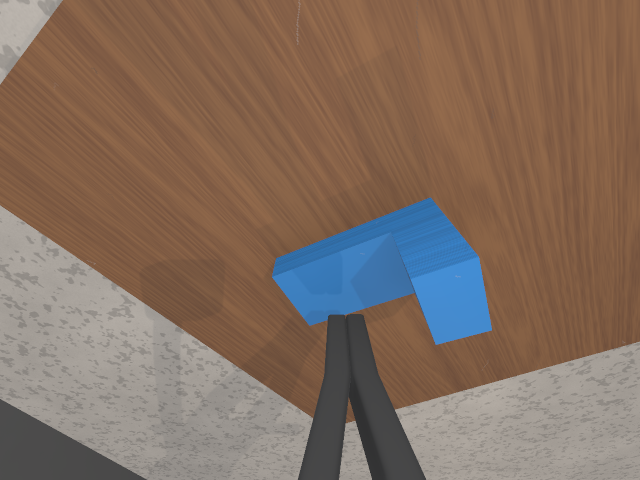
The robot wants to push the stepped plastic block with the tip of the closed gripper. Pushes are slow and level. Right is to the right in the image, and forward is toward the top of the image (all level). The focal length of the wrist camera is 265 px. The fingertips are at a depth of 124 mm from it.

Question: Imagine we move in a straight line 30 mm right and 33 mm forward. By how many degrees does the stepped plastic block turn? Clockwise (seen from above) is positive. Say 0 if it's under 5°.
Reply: 0

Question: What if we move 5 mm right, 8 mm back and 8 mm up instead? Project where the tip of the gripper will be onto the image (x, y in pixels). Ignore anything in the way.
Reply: (357, 355)

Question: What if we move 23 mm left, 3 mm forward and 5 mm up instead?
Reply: (295, 335)

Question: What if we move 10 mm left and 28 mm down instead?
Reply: (323, 287)
